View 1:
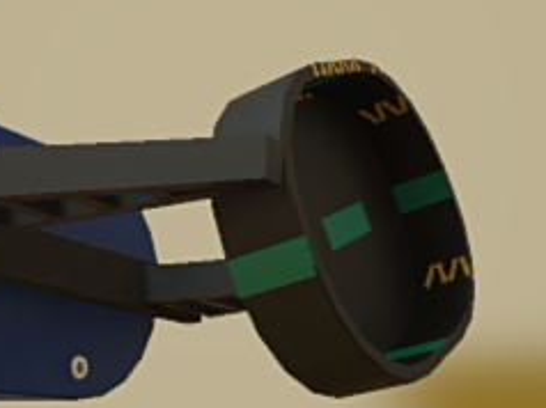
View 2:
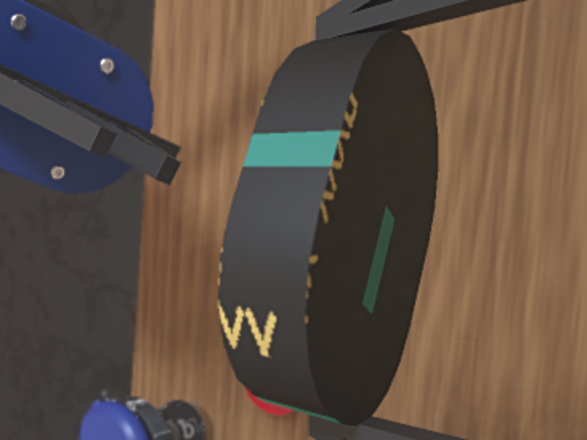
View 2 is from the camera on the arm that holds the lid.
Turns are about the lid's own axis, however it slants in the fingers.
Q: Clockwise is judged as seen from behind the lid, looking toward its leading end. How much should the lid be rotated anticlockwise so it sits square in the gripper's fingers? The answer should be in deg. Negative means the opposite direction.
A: 24

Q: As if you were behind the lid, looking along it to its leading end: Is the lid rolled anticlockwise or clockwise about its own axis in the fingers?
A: clockwise

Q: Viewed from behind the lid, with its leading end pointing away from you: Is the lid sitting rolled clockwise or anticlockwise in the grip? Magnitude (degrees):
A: clockwise, 24 degrees
